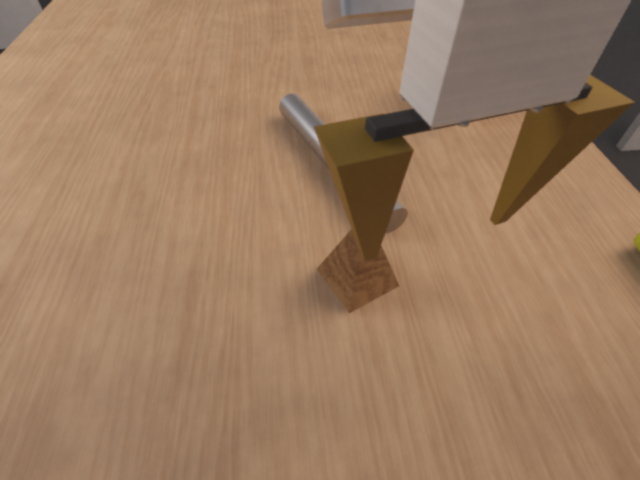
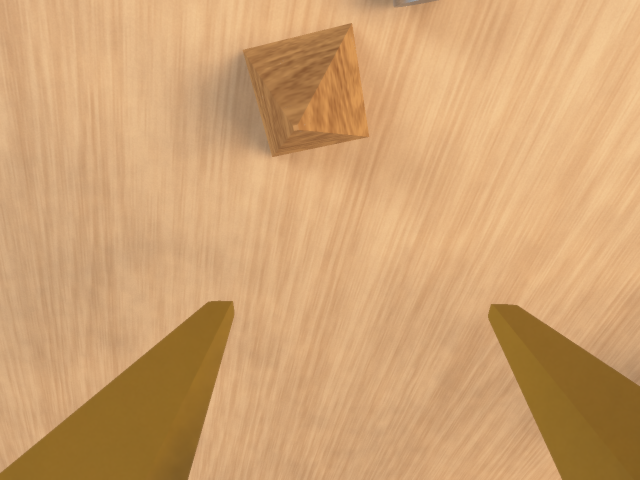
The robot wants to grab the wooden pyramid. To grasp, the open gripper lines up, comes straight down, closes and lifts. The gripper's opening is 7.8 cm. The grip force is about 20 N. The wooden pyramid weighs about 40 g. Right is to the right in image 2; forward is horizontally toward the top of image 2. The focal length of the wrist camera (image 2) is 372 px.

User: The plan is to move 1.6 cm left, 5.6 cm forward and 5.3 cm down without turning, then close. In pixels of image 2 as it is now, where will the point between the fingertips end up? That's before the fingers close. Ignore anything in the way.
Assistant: (312, 93)

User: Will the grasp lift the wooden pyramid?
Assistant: Yes

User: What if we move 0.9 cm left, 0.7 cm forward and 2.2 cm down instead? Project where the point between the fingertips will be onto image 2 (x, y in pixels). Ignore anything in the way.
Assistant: (330, 251)

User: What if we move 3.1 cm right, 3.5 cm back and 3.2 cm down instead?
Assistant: (423, 326)

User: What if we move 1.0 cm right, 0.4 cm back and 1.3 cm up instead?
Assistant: (398, 349)

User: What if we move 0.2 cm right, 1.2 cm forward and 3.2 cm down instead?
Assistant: (360, 228)

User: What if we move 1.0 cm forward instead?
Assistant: (362, 279)

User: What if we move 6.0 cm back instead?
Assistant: (352, 434)

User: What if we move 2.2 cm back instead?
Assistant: (357, 361)

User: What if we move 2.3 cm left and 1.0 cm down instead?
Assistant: (290, 287)
